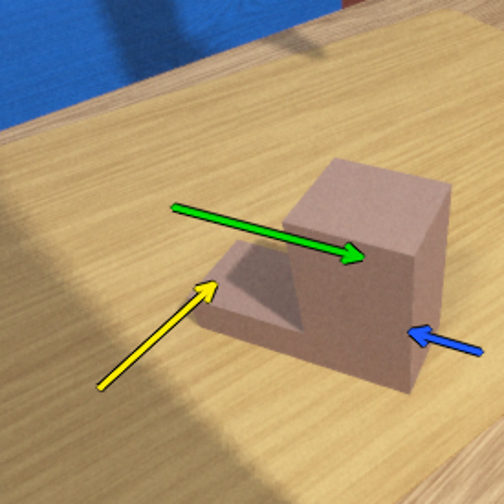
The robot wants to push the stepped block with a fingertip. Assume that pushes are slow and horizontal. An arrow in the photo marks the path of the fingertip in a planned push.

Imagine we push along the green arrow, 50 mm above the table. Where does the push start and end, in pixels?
From (174, 207) to (360, 257)

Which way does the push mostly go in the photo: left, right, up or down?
right

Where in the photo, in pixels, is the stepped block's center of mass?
(347, 286)

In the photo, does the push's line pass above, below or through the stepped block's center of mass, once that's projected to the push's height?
Below it

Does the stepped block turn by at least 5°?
Yes.
